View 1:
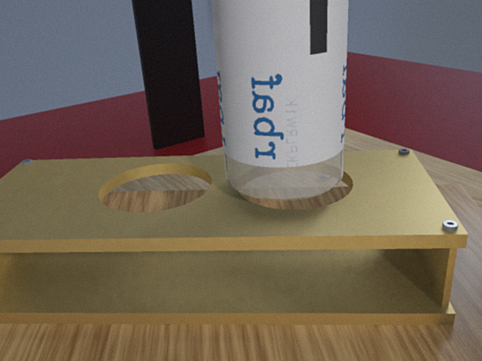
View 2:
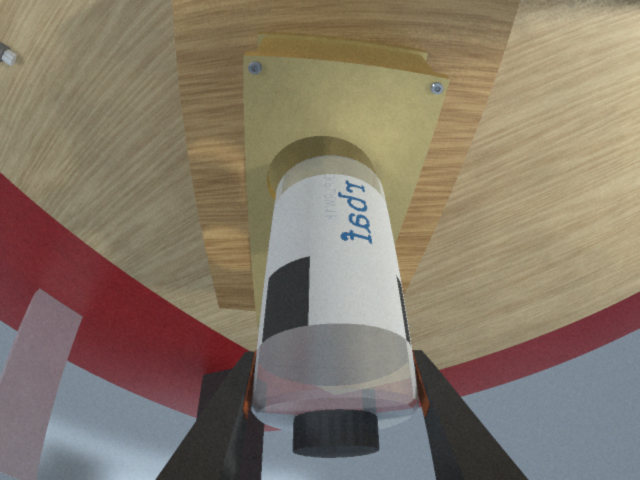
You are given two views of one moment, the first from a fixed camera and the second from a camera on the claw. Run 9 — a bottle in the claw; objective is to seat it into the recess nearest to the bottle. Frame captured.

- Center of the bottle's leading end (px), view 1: (283, 175)
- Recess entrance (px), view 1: (294, 182)
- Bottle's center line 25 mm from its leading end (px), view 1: (282, 128)
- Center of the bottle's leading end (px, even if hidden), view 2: (329, 198)
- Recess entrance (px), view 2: (321, 182)
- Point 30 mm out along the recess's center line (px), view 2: (321, 220)
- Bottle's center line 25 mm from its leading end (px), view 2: (330, 231)
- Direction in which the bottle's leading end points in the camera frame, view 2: [0.00, -0.73, 0.68]
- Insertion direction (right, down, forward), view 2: [0.00, -0.73, 0.68]
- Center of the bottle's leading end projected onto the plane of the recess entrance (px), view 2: (329, 191)
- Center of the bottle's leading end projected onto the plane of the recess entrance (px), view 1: (283, 186)
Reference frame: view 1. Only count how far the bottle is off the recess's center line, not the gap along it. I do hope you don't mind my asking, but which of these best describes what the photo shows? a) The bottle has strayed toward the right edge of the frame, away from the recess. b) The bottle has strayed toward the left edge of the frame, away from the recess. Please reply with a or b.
b
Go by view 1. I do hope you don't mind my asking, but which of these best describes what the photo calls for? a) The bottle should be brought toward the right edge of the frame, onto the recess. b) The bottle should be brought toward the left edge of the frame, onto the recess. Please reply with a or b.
a
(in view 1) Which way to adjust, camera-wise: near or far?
Far.
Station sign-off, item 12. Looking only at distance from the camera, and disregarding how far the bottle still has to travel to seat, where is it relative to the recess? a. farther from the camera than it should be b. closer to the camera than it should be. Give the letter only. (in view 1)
b
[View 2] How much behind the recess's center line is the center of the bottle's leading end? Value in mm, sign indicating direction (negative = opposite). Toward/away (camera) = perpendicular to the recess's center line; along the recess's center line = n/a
+6.0
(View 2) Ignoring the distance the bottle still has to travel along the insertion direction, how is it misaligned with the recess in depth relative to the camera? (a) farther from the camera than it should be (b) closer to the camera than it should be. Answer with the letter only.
a
